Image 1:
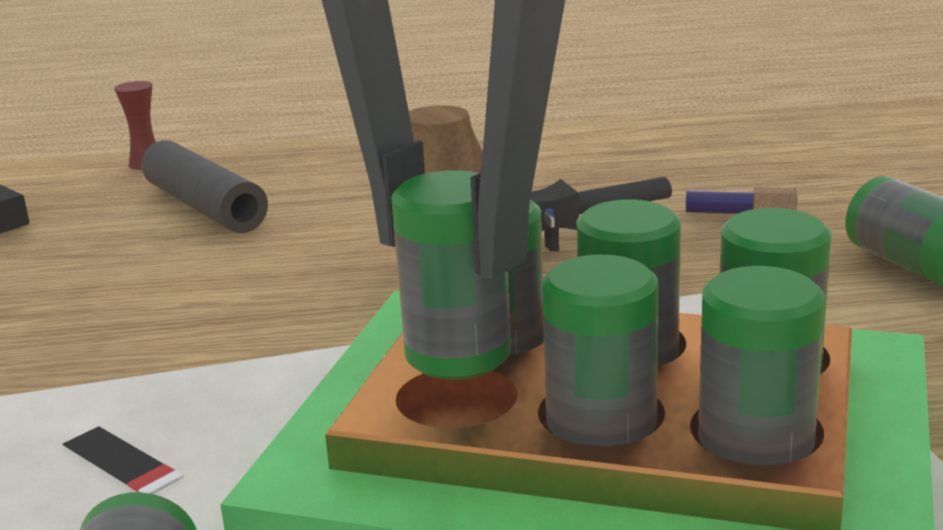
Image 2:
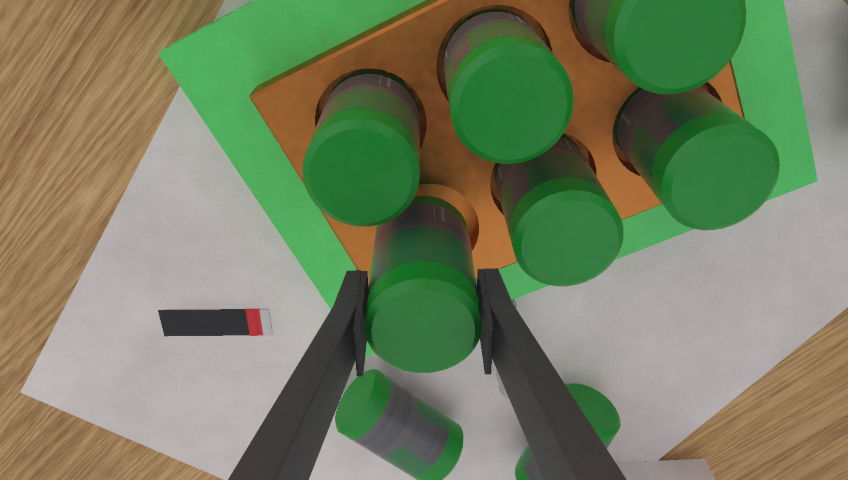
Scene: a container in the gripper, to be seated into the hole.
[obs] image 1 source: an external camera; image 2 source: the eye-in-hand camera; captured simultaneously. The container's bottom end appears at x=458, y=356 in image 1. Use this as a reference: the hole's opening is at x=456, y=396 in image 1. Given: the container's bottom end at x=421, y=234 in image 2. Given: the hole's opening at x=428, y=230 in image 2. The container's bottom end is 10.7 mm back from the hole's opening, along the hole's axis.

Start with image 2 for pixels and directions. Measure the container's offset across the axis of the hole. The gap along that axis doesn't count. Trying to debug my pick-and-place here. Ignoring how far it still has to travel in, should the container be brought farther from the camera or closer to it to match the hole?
Farther
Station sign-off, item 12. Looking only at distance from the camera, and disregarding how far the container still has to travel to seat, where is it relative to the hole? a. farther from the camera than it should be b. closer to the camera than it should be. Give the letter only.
b
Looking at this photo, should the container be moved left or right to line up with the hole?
It should be moved right.
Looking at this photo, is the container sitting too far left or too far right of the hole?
It's sitting too far left.
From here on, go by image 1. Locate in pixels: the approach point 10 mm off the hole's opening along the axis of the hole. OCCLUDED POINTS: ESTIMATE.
x=454, y=366
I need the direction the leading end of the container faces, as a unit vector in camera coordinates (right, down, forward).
[0.05, 0.91, 0.41]
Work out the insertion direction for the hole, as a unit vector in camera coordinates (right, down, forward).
[0.05, 0.91, 0.41]
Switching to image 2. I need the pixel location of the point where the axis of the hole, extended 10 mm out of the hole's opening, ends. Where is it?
x=428, y=244
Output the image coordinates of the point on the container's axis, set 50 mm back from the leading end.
x=423, y=324
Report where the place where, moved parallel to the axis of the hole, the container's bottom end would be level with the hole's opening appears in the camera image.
x=421, y=220
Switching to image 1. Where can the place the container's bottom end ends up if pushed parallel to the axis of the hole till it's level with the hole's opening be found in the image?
x=460, y=388
